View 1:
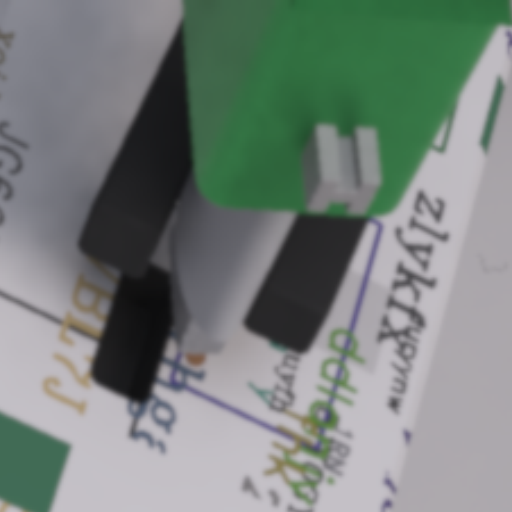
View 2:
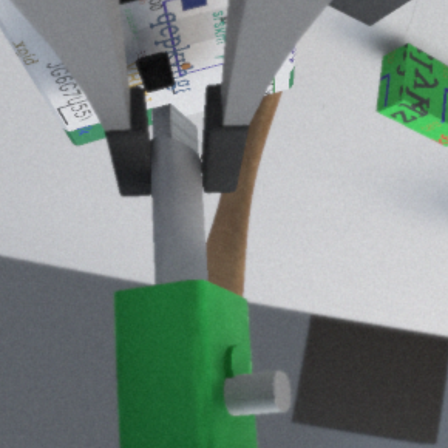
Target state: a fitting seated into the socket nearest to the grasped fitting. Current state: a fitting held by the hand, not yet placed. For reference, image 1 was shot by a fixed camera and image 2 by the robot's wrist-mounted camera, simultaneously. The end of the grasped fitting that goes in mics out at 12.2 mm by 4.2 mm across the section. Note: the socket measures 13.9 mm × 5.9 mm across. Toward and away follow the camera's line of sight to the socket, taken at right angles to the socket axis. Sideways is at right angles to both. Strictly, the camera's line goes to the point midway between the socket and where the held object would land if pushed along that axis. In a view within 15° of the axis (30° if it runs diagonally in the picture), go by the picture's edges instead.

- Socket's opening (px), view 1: (137, 329)
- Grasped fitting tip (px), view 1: (193, 296)
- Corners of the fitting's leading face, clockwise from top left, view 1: (168, 238), (210, 240), (219, 354), (176, 352)
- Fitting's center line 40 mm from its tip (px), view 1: (306, 50)
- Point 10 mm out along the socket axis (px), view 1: (180, 286)
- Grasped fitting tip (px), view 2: (175, 117)
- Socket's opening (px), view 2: (156, 73)
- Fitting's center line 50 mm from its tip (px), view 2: (187, 381)
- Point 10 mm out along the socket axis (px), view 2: (167, 116)
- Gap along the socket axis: 1.04 cm
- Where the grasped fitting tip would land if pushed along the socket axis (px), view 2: (162, 72)
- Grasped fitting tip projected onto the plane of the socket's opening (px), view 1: (148, 340)

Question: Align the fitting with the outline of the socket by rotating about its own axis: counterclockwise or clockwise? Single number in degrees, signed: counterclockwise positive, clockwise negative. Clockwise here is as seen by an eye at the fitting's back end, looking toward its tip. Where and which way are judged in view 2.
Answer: -19

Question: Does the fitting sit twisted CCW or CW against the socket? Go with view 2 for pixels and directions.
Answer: It sits twisted 19° CCW.

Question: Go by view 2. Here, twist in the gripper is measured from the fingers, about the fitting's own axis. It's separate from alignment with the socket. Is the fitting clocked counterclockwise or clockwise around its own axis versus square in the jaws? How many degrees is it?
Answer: Counterclockwise, 25°

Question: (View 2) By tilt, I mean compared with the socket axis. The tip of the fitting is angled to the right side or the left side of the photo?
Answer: It is angled to the right side.

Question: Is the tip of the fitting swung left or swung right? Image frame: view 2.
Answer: It's swung right.
